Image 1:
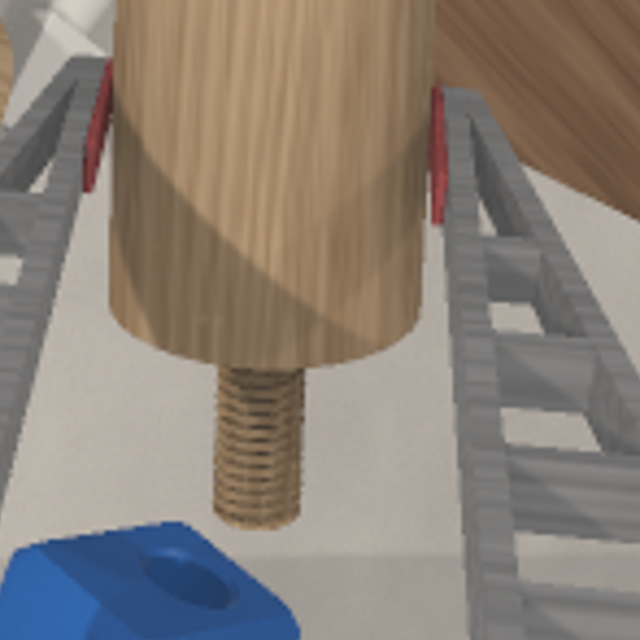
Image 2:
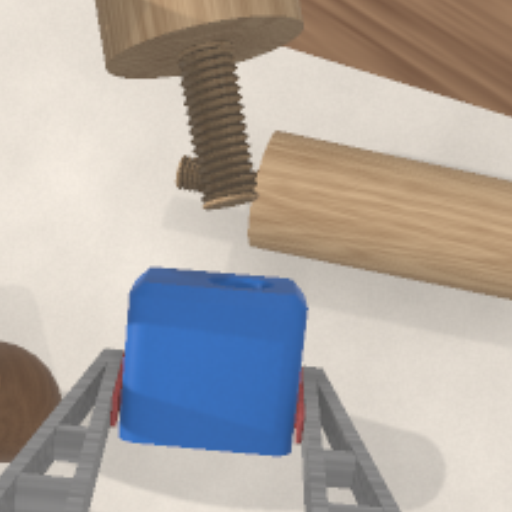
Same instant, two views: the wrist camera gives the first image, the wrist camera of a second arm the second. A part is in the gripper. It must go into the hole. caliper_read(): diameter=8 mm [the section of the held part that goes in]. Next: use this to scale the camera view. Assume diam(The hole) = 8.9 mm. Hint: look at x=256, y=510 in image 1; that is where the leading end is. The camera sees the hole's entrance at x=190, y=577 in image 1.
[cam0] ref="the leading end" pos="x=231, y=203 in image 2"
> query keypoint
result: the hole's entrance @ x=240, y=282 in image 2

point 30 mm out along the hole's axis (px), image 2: x=263, y=57
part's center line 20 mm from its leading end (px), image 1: x=263, y=305
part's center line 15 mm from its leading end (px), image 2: x=211, y=90
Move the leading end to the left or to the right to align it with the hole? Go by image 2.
right
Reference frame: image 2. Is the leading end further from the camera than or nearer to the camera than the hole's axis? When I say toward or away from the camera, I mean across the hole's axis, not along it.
nearer
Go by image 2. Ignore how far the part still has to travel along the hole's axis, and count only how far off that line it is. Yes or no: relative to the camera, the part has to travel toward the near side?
No
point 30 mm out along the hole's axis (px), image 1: x=308, y=293
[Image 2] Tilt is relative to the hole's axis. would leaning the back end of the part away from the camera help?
no
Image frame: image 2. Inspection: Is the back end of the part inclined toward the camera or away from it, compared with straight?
The back end is inclined 11.6° away from the camera.
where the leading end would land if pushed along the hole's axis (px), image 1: x=212, y=614
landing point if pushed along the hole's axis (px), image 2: x=222, y=286
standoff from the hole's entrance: 11.1 mm
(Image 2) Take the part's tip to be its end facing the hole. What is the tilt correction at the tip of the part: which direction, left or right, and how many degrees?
Left, 15.7°
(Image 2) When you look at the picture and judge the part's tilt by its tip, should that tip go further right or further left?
The tip should go further left.
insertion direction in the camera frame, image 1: [-0.33, 0.87, 0.36]
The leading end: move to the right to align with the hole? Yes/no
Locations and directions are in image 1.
no
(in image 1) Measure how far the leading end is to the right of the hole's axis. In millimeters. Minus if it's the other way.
3.2
